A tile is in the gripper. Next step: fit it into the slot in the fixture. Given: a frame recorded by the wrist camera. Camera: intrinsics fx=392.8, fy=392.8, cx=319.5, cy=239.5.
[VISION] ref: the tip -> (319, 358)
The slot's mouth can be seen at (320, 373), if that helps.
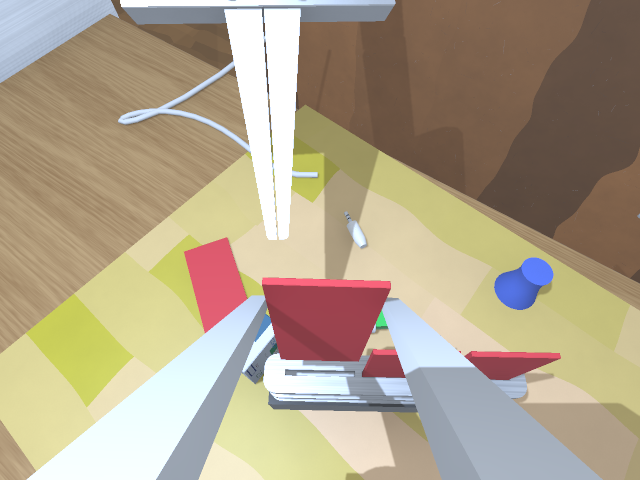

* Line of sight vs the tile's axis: 14°
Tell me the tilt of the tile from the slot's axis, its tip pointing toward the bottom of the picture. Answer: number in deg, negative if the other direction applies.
2
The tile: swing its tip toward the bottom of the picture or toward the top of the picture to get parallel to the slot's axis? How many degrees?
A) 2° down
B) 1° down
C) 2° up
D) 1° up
C
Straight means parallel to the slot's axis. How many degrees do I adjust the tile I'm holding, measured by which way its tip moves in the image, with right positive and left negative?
2°
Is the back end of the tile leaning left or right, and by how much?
Right, 2°
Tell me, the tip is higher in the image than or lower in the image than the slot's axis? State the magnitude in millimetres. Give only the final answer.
Higher, 1.8 mm
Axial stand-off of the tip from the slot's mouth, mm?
Hard to tell when looking along the axis: roughly 14 to 39 mm. A look from the side would help.
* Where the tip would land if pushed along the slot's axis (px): (320, 369)
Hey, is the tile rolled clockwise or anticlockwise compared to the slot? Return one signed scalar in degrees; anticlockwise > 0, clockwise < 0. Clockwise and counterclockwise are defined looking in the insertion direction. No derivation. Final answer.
0
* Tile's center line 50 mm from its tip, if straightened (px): (318, 331)
